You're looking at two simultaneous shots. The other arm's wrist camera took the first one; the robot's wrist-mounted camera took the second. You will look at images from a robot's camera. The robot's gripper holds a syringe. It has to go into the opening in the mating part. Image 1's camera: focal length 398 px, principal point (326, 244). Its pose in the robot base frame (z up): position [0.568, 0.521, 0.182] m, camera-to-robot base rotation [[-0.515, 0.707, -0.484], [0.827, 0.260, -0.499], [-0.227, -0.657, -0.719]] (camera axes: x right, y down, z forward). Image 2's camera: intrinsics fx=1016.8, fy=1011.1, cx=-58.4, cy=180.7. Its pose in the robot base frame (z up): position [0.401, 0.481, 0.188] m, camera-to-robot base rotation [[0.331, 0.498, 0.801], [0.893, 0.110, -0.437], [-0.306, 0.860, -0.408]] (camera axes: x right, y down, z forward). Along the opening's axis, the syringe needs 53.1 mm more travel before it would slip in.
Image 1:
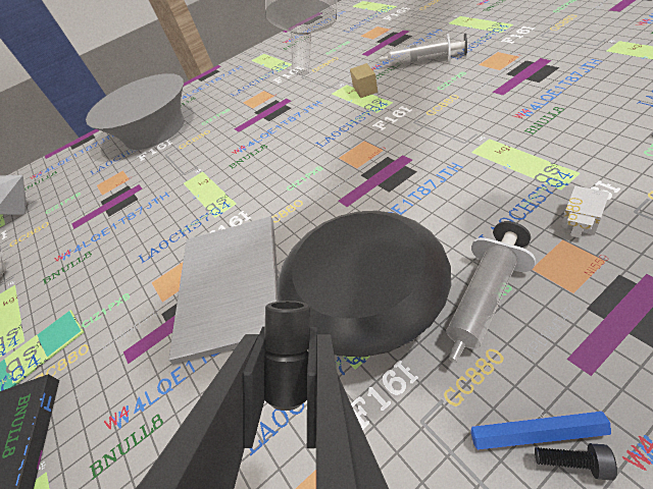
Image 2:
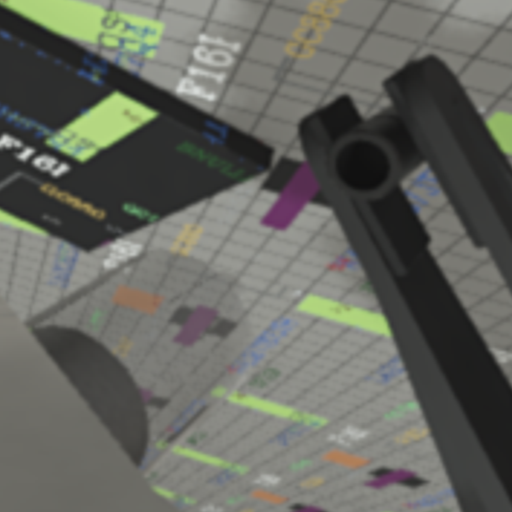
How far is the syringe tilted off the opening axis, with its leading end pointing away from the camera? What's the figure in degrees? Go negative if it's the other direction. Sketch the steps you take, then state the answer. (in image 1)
If it were straight, the syringe would be seen about 109° from end-on
It's seen about 109° from end-on
Its tail end leans 109 - 109 = 0°
Answer: 0
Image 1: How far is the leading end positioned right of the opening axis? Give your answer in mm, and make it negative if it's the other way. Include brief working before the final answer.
Leading end at (300, 72), opening at (287, 305)
Gap along the axis ≈ 53.1 mm
Pushed straight in, it lands at (296, 306)
Its miss has a component of 9.0 px right
Scale that way ≈ 4.28 px/mm
Offset = 9.0 / 4.28 = 2.1 mm
Answer: 2.1
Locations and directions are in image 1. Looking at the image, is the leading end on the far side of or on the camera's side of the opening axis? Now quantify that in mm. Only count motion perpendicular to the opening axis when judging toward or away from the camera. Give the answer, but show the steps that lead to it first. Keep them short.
Image 1: leading end at (300, 72), opening at (287, 305)
Image 2: leading end at (226, 288), opening at (362, 165)
Let g be the gap along the axis, d the offset away from image 1's camera, and s the offset to the right in image 1
s ≈ 2.1 mm
In image 1 it looks 51.4 mm out along the axis: 0.97 g + 0.23 d = 51.4
In image 2 it looks 1.9 mm across the axis (down is positive): -0.99 d + 0.16 s = 1.9
Solving: g = 53.4 mm, d = -1.6 mm
Answer: 1.6 mm to the camera's side
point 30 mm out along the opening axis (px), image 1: (289, 177)
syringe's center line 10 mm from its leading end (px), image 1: (301, 25)
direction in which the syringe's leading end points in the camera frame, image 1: [-0.02, 1.00, 0.07]
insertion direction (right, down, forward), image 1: [-0.02, 1.00, 0.07]
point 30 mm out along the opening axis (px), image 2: (284, 222)
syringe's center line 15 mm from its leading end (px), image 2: (159, 340)
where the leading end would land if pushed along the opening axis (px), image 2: (381, 169)
